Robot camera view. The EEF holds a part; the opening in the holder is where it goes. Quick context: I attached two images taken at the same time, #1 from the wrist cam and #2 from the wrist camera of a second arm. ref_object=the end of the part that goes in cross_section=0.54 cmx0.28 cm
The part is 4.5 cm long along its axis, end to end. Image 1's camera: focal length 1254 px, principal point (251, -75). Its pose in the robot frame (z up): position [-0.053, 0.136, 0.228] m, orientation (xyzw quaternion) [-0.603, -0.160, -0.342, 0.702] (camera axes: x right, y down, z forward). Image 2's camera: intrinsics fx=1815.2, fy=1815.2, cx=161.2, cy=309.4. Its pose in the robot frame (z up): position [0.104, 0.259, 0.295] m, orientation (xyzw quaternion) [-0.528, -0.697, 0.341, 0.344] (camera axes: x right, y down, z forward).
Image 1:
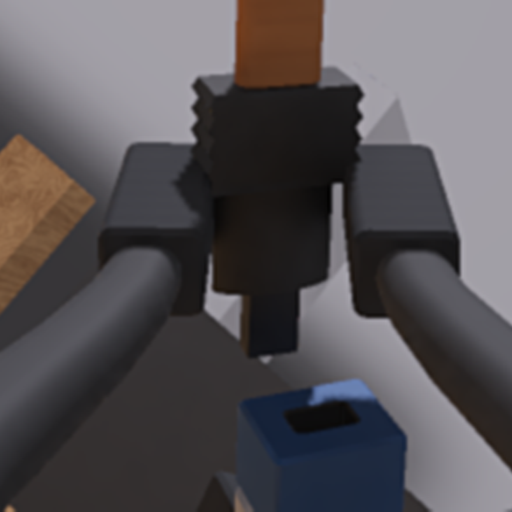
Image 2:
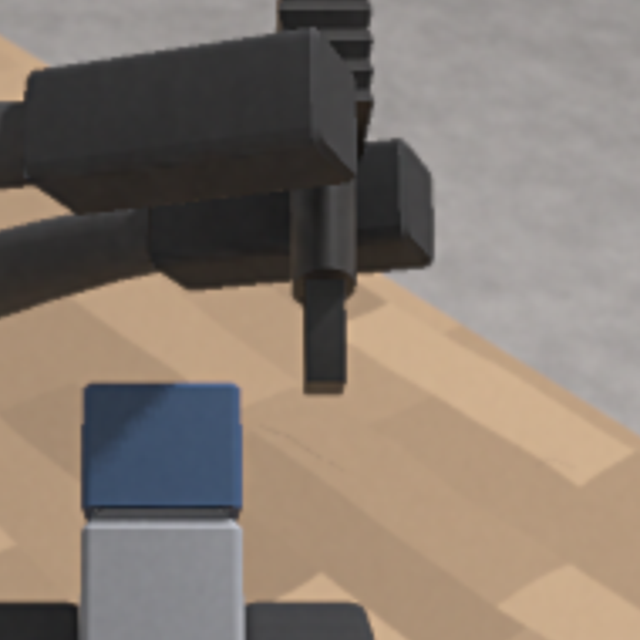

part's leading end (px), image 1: (268, 349)
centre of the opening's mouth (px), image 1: (321, 416)
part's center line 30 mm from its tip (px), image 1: (278, 59)
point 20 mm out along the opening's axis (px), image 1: (330, 212)
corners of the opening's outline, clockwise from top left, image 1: (283, 412), (343, 400), (360, 421), (297, 433)
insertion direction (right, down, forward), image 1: [-0.03, 0.98, 0.19]
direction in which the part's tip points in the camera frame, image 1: [-0.03, 0.98, 0.19]
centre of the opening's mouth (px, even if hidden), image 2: (161, 398)
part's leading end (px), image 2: (324, 389)
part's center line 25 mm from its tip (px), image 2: (320, 47)
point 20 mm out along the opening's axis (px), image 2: (161, 120)
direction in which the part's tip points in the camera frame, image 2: [-0.01, 0.98, -0.22]
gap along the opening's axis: 1 mm
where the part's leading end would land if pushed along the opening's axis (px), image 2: (325, 400)
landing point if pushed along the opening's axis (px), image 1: (268, 356)
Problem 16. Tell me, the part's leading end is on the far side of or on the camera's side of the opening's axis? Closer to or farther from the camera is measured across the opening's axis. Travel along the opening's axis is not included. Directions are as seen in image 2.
far side
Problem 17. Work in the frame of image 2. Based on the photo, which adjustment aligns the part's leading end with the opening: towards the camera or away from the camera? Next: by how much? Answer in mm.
towards, 1 mm
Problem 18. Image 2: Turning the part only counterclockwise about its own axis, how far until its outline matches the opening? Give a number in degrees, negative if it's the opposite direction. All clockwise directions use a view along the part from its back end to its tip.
+2
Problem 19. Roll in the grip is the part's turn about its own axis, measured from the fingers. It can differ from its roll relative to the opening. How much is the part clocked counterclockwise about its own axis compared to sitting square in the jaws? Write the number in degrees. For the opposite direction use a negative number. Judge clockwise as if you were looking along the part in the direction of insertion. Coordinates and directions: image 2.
+20
